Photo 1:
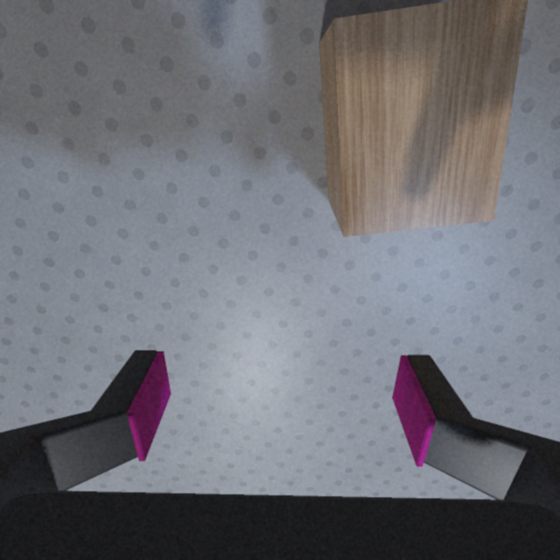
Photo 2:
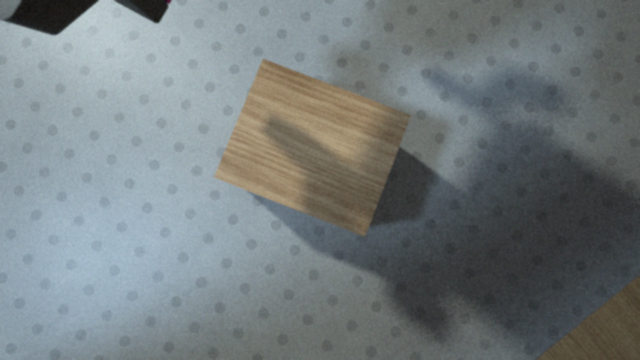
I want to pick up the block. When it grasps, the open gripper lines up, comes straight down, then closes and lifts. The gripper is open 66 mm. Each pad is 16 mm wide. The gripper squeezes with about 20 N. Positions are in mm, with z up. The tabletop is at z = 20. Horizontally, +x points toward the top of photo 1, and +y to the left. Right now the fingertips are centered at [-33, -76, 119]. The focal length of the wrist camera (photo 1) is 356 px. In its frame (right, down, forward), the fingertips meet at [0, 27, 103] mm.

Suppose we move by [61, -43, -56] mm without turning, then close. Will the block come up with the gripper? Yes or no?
Yes

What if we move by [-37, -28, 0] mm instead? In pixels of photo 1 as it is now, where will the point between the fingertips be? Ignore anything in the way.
[363, 460]

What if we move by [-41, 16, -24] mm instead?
[241, 411]
